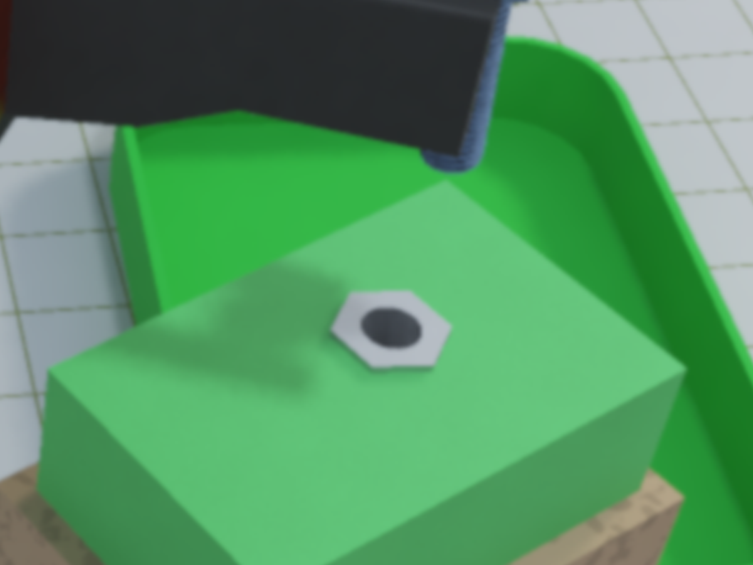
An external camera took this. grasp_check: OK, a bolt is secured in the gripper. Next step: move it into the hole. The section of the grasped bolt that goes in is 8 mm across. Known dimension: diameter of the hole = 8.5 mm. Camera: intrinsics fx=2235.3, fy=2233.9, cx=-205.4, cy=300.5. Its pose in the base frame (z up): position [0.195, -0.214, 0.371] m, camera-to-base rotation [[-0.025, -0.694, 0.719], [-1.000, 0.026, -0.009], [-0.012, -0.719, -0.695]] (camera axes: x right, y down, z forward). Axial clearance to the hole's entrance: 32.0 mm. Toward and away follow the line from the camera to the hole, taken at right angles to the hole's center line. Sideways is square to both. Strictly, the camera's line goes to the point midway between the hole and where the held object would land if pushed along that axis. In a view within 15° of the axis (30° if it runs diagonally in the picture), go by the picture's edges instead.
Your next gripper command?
Tilt the bolt's top 3 degrees right and 7 degrees away from the camera, pivoting on its tip. Move the bolt 2.0 mm left. Then guide it straight in.

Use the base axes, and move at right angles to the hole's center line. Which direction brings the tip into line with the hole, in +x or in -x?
+x

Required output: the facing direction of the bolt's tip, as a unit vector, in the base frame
[0.09, -0.08, -0.99]

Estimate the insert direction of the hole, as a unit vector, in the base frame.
[0.00, 0.00, -1.00]

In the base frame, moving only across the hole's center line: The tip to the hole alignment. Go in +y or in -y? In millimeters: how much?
+y, 1.8 mm

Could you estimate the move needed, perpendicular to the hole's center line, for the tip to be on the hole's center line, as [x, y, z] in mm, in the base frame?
[0.8, 1.8, 0.0]
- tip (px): (450, 153)
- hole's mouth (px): (391, 327)
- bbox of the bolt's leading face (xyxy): [419, 132, 481, 175]
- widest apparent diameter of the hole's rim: 63 px
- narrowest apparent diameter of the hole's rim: 42 px
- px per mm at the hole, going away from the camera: 5.0
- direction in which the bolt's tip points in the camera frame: [0.09, 0.65, 0.76]
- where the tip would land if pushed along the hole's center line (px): (405, 331)
